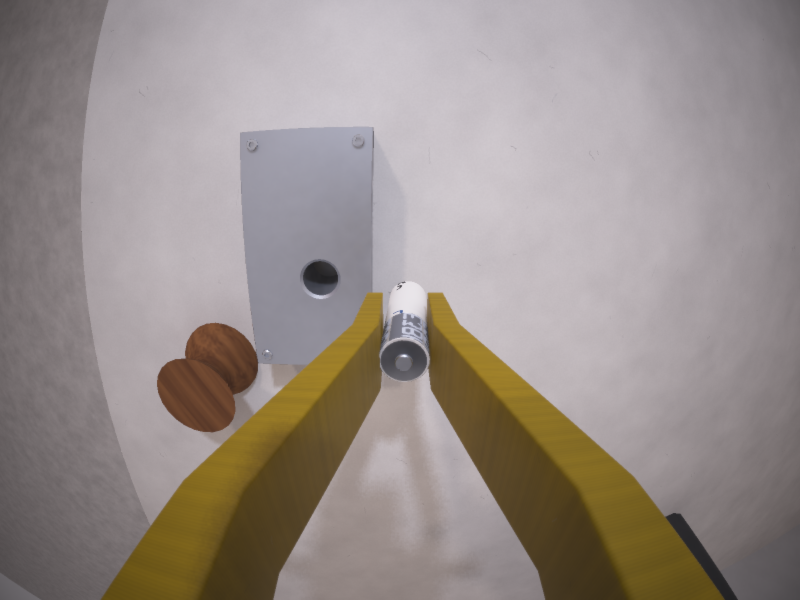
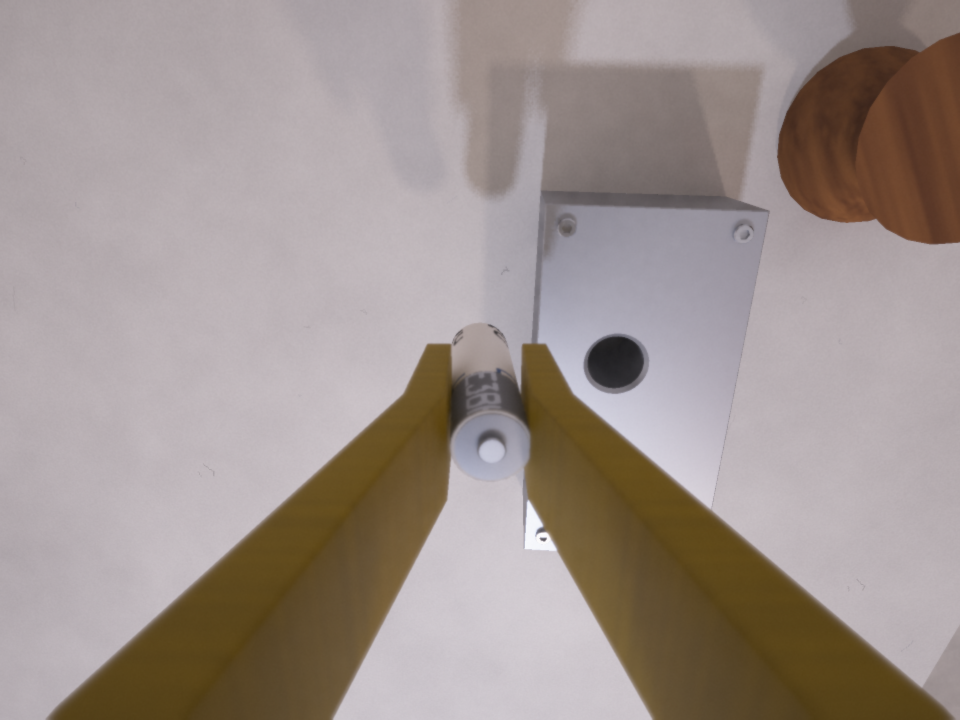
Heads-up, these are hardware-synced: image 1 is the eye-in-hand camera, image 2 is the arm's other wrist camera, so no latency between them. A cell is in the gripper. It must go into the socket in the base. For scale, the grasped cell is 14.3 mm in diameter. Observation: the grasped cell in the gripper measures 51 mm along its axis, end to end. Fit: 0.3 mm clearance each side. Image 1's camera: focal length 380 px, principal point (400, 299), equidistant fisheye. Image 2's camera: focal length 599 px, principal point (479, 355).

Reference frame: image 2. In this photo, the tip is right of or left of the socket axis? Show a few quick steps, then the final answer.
Tip at (479, 349), socket at (616, 364)
Gap along the axis ≈ 7.7 mm
Pushed straight in, it lands at (481, 339)
Its miss has a component of 130.3 px left
Scale that way ≈ 3.83 px/mm
Offset = 130.3 / 3.83 = 34.0 mm
Answer: Left

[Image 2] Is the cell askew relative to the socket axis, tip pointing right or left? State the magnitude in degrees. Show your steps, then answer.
Tip at (479, 349)
50 mm back along its center line: (491, 447)
If it were straight, that would be at (462, 449)
The difference has a component of 28.6 px right
At about 5.74 px/mm, that's 28.6 / 5.74 = 5.0 mm
Its rear end leans asin(5.0 / 50) = 6° that way, so its tip points left
Answer: Left, 6 deg

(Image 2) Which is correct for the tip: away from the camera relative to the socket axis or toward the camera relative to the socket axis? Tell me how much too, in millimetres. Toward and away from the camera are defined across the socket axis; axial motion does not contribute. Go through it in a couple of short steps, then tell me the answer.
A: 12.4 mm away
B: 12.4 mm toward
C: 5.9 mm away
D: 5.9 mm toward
Image 2: tip at (479, 349), socket at (616, 364)
Image 1: tip at (408, 298), socket at (320, 279)
Let g be the gap along the axis, d the offset away from image 2's camera, and s the offset to the right in image 2
s ≈ -34.0 mm
In image 2 it looks -16.0 mm out along the axis: 0.4 g + 0.88 d + 0.24 s = -16.0
In image 1 it looks -8.3 mm out along the axis: 0.33 g - 0.74 d + 0.59 s = -8.3
Solving: g = 7.8 mm, d = -12.4 mm
Answer: B
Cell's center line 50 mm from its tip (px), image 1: (403, 361)
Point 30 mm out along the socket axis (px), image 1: (307, 305)
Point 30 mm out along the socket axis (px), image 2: (637, 415)
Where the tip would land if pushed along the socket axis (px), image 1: (406, 291)

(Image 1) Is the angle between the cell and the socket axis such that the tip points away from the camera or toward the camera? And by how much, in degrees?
Toward, 1 deg
